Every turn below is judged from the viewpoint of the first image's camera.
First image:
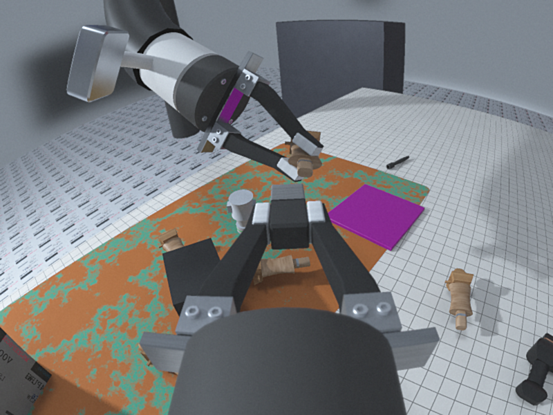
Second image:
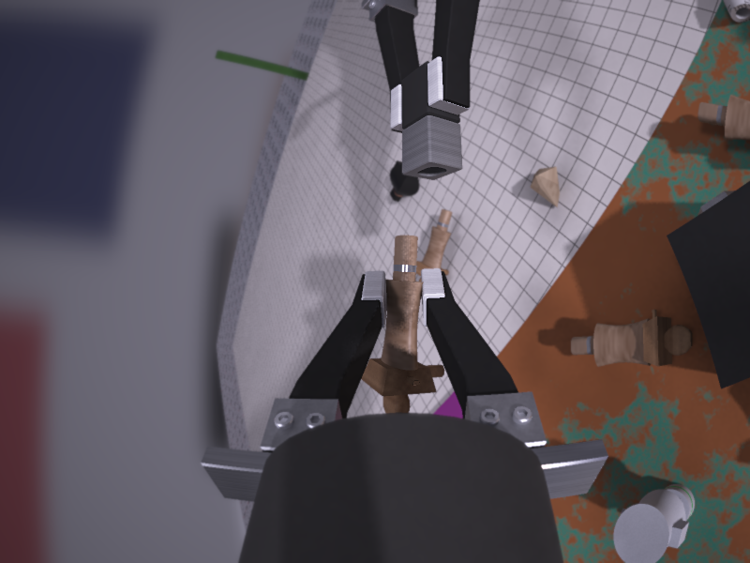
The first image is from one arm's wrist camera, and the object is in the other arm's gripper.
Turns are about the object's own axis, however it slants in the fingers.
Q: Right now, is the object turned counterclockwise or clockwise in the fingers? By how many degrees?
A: 26 degrees counterclockwise
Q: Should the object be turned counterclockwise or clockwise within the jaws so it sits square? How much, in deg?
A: 26 degrees clockwise
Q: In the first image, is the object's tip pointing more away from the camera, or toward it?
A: toward
